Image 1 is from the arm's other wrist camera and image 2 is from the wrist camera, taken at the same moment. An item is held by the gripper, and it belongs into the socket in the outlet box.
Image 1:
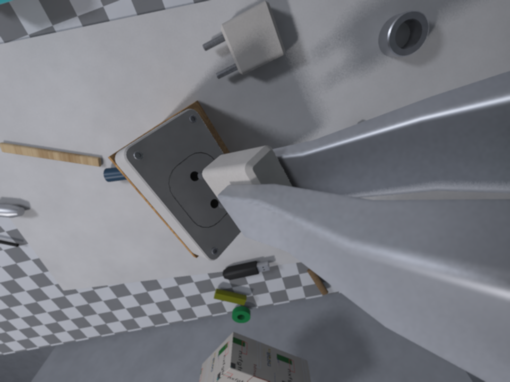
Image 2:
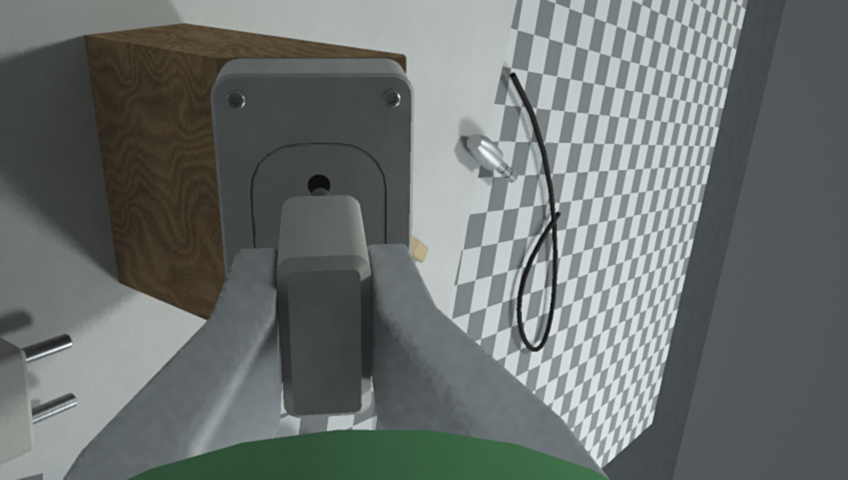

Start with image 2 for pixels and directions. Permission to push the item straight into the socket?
Yes. It's lined up and straight, so push it straight in.
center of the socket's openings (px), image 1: (204, 190)
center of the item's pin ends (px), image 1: (211, 190)
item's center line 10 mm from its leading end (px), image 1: (222, 190)
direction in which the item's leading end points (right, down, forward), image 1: [-0.64, 0.00, 0.77]
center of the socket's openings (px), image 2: (320, 223)
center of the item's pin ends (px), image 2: (321, 235)
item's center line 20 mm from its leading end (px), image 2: (323, 272)
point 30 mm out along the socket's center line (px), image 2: (322, 277)
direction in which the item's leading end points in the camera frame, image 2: [-0.13, -0.39, 0.91]
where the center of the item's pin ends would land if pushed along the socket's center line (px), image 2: (321, 223)
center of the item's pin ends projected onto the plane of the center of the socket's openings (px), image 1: (204, 190)
